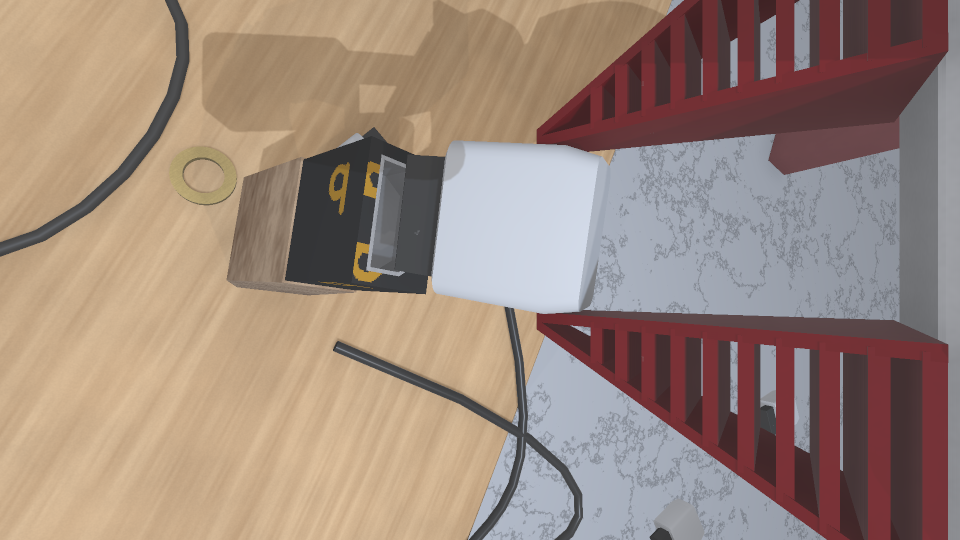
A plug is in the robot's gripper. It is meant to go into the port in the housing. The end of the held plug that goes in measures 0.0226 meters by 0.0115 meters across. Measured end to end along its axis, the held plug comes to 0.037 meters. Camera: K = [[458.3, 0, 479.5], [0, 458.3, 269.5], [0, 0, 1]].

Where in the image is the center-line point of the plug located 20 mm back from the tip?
(505, 225)
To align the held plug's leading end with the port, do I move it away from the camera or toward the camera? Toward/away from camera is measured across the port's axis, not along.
away
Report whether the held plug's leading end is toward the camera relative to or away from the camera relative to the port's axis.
toward
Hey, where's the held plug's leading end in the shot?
(415, 215)
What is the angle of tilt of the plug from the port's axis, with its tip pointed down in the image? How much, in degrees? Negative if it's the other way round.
-12
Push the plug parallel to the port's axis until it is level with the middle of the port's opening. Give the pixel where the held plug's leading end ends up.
(393, 218)
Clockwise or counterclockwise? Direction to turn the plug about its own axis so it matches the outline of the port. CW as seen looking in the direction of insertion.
clockwise
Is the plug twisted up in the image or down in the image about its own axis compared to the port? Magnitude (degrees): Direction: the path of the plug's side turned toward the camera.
9° down
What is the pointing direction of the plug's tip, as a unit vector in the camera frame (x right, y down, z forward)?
[-0.91, -0.15, 0.38]
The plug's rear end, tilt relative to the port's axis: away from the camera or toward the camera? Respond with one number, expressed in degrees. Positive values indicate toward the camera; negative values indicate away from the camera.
-18
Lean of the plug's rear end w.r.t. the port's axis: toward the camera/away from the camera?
away
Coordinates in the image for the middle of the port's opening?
(400, 219)
